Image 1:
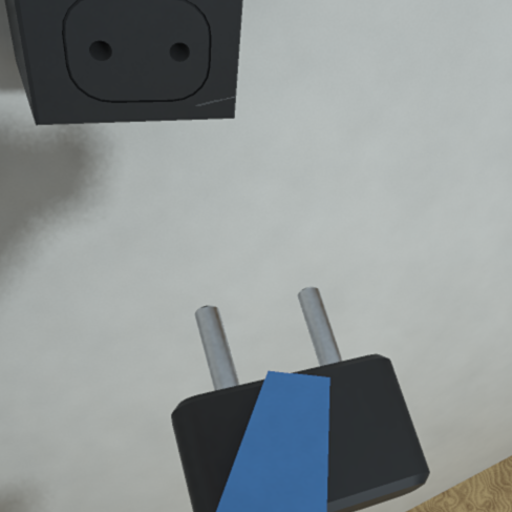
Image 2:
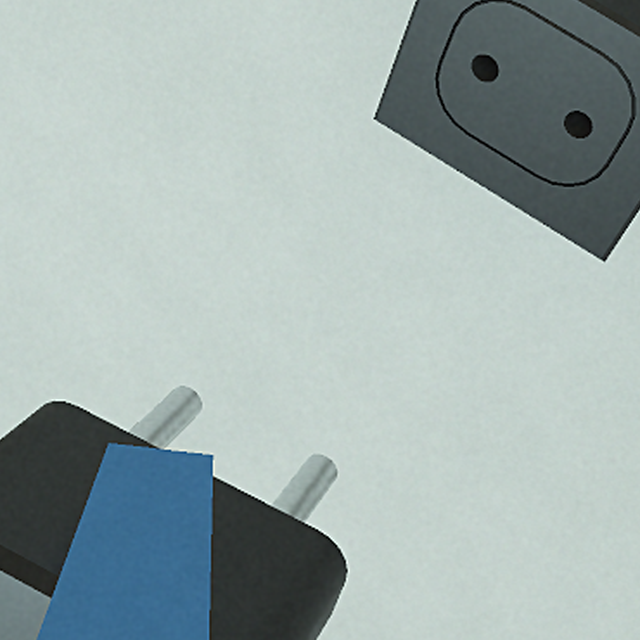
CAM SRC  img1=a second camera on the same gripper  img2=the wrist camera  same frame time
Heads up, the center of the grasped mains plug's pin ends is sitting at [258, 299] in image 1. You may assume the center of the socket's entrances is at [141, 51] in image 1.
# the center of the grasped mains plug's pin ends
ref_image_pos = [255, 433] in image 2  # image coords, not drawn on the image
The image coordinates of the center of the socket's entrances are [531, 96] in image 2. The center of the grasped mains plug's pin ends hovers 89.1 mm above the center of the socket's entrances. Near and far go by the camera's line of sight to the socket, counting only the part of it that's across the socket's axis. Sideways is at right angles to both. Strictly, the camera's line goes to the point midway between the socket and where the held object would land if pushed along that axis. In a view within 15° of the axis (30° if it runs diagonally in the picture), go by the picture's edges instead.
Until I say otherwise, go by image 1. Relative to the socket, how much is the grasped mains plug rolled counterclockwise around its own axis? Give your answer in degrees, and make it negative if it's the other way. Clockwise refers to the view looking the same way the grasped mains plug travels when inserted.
6

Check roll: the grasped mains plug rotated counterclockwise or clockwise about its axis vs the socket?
Counterclockwise

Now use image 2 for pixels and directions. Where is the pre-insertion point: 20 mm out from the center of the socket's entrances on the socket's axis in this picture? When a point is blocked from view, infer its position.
[482, 153]

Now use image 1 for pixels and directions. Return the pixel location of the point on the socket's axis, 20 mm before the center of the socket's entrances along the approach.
[162, 95]

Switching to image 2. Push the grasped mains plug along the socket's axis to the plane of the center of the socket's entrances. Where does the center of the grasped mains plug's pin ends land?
[536, 99]

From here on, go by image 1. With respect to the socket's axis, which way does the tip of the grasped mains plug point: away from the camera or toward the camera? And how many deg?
Toward, 15 deg

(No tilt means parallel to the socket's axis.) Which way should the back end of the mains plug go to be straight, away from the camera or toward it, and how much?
Toward the camera, 15 degrees.

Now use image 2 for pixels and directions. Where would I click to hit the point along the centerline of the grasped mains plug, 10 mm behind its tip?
[217, 475]

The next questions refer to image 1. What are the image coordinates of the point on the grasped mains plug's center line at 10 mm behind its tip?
[272, 348]

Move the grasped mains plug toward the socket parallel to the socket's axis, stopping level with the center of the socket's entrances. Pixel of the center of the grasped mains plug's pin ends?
[136, 51]

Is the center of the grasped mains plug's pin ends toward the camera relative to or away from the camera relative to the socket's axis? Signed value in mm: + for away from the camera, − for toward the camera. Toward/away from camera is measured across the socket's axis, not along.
-0.4

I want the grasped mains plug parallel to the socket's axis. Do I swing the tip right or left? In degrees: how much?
Left, 9 deg

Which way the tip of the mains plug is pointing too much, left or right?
It points too much to the right.

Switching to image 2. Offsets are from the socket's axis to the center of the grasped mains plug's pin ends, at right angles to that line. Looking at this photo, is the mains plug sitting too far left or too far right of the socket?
It's sitting too far right.
